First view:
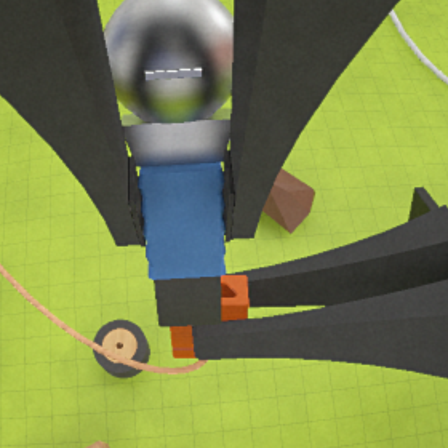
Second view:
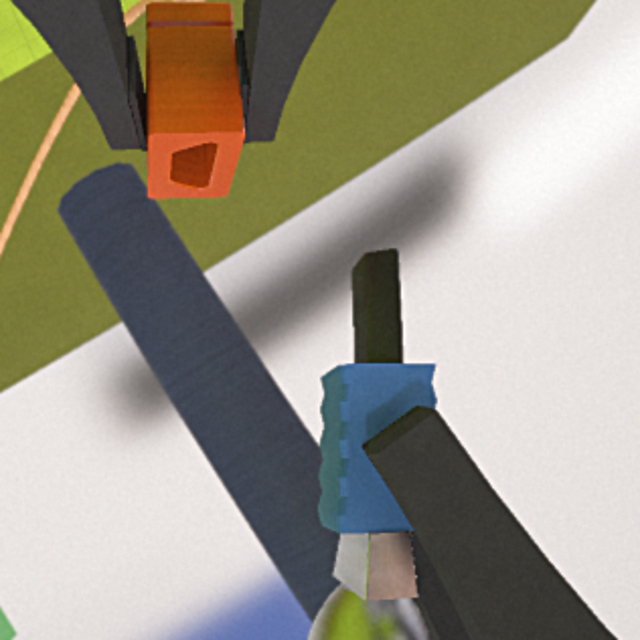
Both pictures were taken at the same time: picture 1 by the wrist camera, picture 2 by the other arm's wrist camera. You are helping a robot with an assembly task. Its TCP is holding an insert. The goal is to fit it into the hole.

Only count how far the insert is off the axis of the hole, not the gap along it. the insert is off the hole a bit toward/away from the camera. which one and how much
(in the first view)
toward, 33 mm
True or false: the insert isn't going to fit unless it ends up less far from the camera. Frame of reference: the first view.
False
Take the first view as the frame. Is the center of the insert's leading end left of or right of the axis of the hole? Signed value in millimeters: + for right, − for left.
-6
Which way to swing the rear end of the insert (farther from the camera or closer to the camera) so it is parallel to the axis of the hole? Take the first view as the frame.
Closer
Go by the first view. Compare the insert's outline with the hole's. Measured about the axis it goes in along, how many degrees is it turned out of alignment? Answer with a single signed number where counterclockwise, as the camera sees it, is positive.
+4 degrees
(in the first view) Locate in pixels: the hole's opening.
(208, 289)
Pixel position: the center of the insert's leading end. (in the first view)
(189, 319)
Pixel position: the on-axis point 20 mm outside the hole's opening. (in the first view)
(206, 244)
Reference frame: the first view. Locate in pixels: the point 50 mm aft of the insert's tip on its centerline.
(179, 155)
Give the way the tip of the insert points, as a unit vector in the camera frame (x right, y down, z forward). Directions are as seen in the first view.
[0.08, 0.77, 0.63]
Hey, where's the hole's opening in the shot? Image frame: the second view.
(192, 168)
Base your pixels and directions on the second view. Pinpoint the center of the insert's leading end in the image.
(371, 261)
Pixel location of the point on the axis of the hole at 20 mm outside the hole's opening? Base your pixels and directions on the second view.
(197, 274)
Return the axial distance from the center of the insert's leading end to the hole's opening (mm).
18 mm
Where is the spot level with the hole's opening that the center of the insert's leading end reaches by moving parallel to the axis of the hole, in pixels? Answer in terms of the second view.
(359, 176)
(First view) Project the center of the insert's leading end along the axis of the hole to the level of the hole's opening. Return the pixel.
(192, 360)
